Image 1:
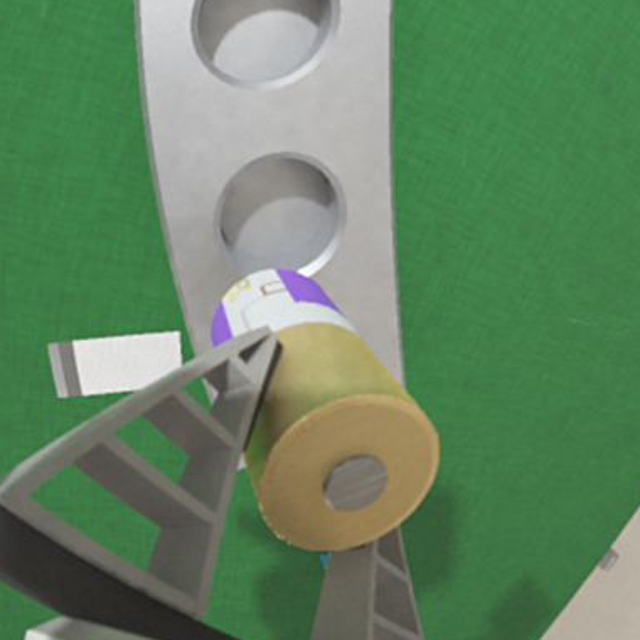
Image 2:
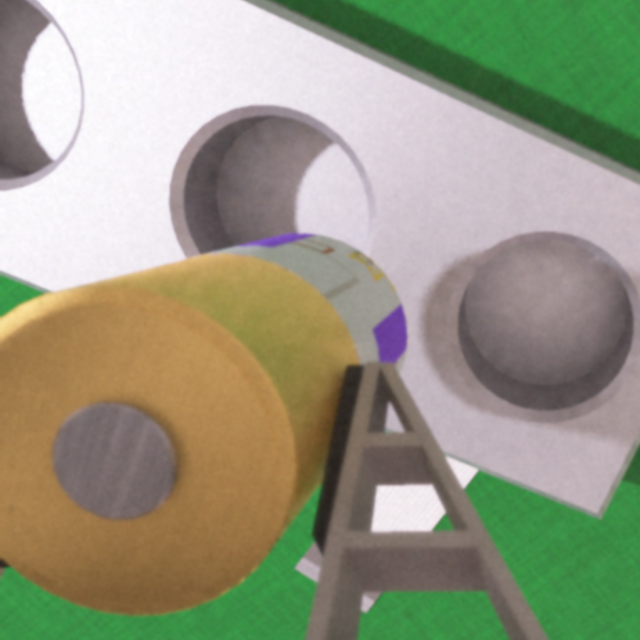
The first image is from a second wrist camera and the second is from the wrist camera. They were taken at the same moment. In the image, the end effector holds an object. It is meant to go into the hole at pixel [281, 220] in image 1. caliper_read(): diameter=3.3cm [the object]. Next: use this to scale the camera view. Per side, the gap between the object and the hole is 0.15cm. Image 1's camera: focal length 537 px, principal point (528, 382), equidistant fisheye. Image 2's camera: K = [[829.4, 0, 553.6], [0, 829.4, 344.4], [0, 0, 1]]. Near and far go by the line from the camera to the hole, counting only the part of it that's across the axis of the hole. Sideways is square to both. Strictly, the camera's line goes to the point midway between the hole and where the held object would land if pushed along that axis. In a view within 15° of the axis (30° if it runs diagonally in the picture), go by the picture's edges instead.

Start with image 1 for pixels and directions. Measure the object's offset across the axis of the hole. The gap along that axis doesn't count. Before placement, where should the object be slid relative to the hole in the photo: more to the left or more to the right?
It should be slid more to the right.
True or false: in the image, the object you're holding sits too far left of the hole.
True
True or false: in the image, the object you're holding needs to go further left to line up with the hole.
False
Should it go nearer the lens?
Yes
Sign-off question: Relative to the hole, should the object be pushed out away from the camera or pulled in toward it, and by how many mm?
In toward the camera, 17 mm
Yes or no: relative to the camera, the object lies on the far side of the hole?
Yes
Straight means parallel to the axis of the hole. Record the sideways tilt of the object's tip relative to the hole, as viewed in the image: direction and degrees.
Left, 3.6°
